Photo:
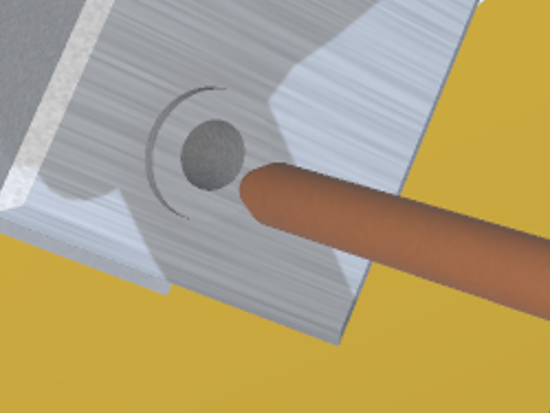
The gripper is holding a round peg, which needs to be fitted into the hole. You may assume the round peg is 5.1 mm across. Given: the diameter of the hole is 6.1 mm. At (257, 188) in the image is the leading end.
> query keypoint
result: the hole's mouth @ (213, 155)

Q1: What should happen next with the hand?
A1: Swing the round peg's tail end 3° further from the camera, pivoting on its leading end. Shift the round peg 1.6 mm toward the top of the picture and 1.9 mm further from the camera. Then guide it straight in.
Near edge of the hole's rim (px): (182, 146)
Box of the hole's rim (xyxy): [180, 119, 244, 190]
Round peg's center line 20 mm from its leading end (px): (389, 229)
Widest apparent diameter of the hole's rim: 72 px
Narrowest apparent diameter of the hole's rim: 62 px
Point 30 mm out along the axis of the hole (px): (417, 213)
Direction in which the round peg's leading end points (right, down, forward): [-0.64, -0.09, 0.76]
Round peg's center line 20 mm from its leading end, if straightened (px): (399, 230)
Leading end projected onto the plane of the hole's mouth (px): (188, 168)
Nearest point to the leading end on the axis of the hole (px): (282, 174)
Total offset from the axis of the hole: 2.4 mm
